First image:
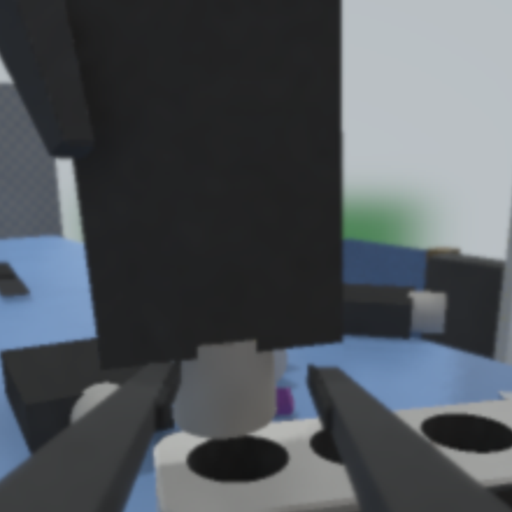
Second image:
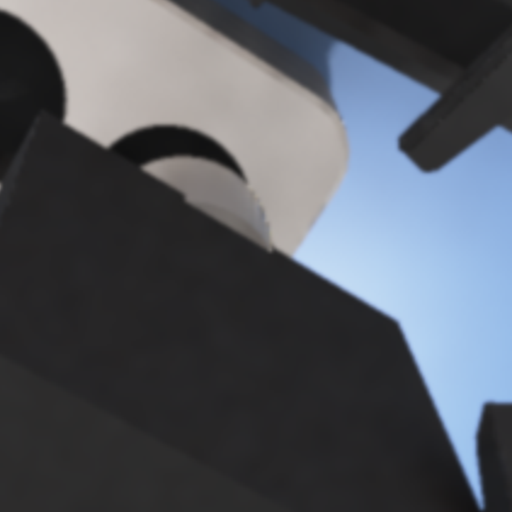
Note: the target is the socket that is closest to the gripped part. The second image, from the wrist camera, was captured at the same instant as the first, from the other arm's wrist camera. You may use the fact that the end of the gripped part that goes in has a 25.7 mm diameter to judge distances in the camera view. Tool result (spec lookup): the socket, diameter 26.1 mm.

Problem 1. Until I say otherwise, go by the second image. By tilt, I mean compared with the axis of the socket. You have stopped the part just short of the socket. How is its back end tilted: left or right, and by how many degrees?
Right, 2°
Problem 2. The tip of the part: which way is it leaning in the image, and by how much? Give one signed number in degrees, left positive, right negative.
2°
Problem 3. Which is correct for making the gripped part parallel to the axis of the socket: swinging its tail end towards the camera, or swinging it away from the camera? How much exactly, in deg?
1 degree towards
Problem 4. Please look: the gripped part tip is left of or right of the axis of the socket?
Right
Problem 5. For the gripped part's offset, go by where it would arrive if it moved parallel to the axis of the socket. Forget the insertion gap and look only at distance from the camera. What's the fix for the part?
Move it toward the camera.
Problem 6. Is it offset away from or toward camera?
Away
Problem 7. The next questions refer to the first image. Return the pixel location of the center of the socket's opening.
(238, 457)
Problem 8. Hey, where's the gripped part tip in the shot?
(225, 416)
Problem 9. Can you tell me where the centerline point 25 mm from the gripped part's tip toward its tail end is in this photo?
(218, 321)
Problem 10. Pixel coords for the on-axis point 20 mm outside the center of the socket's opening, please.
(236, 385)
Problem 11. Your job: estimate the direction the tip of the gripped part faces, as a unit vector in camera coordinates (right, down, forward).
[0.04, 0.95, 0.31]
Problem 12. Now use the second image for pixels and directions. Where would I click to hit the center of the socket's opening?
(166, 210)
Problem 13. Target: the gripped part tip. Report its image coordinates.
(182, 241)
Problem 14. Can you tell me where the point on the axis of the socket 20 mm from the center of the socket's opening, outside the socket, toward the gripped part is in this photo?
(161, 249)
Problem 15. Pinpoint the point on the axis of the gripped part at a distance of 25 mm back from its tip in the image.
(185, 301)
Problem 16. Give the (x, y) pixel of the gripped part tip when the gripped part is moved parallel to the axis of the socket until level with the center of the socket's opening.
(184, 218)
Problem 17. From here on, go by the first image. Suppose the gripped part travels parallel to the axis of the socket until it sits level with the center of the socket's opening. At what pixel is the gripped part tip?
(226, 459)
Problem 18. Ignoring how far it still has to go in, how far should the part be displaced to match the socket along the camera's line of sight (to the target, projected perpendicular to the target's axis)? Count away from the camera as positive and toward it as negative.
+0.9 mm
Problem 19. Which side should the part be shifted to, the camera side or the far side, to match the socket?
The far side, 0.9 mm.
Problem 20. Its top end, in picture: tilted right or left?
left
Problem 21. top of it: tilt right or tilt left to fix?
right
